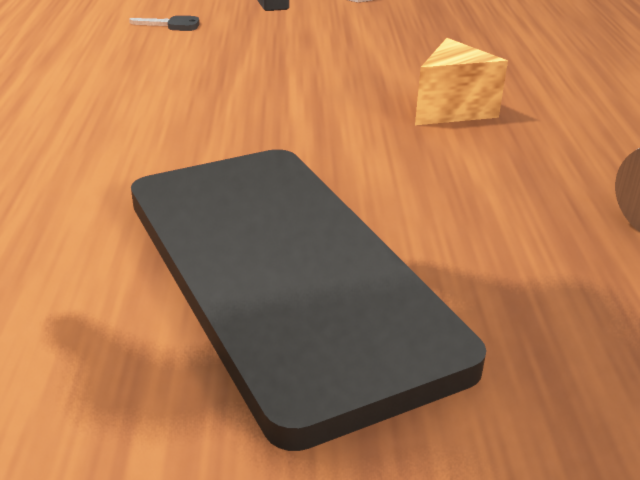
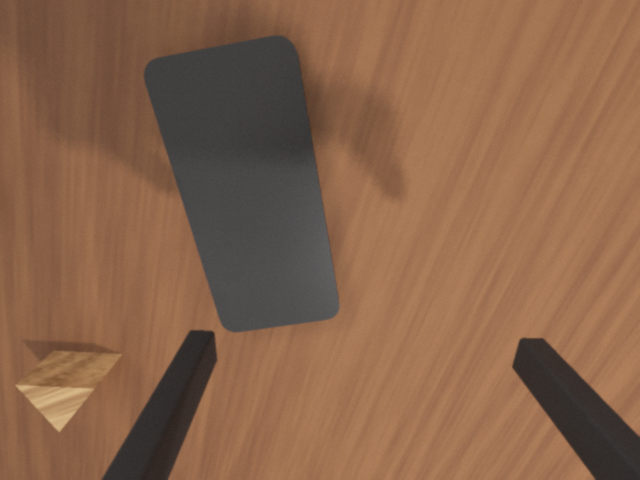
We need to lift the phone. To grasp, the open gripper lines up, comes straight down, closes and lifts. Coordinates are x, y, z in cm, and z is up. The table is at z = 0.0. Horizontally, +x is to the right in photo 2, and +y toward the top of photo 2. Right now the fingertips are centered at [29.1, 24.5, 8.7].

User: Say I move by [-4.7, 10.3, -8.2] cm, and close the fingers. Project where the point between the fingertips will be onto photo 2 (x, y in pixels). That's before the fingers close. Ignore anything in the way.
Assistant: [248, 40]

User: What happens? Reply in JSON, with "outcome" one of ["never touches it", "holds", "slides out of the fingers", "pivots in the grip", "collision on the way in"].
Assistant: {"outcome": "slides out of the fingers"}
